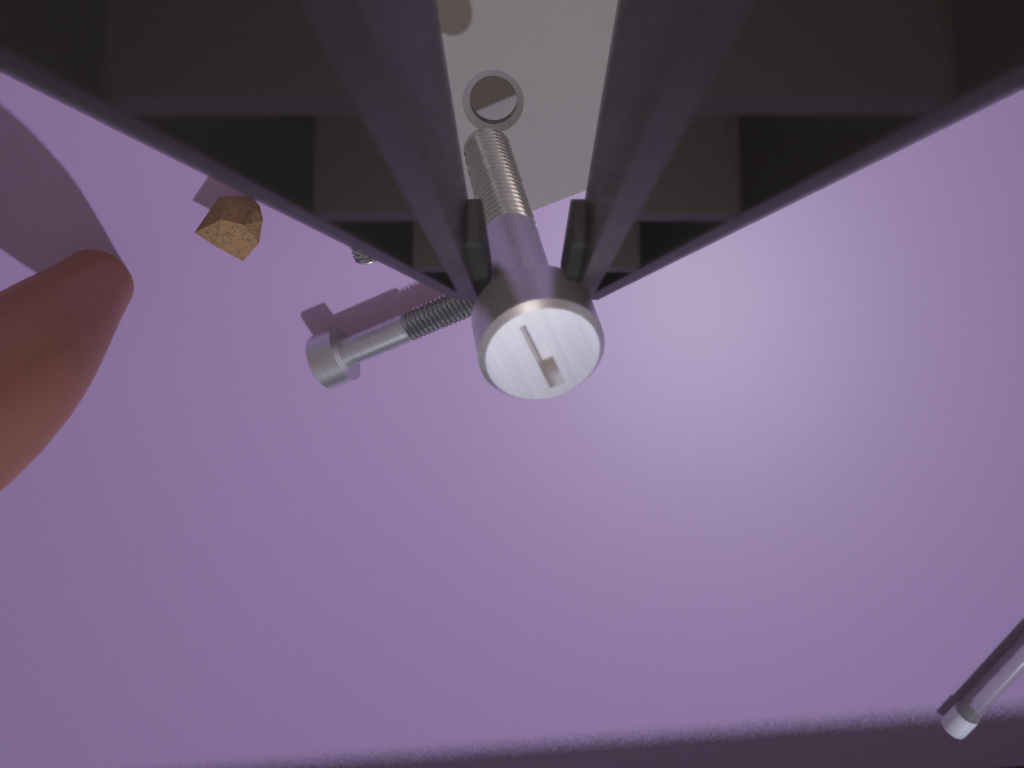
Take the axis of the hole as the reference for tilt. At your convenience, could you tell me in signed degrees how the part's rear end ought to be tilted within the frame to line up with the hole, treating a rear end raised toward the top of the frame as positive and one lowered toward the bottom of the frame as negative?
+9.1°

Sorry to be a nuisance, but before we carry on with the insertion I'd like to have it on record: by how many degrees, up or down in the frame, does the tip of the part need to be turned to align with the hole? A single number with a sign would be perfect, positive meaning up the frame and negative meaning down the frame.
-9.1°

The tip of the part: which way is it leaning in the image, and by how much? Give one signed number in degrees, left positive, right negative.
9.0°
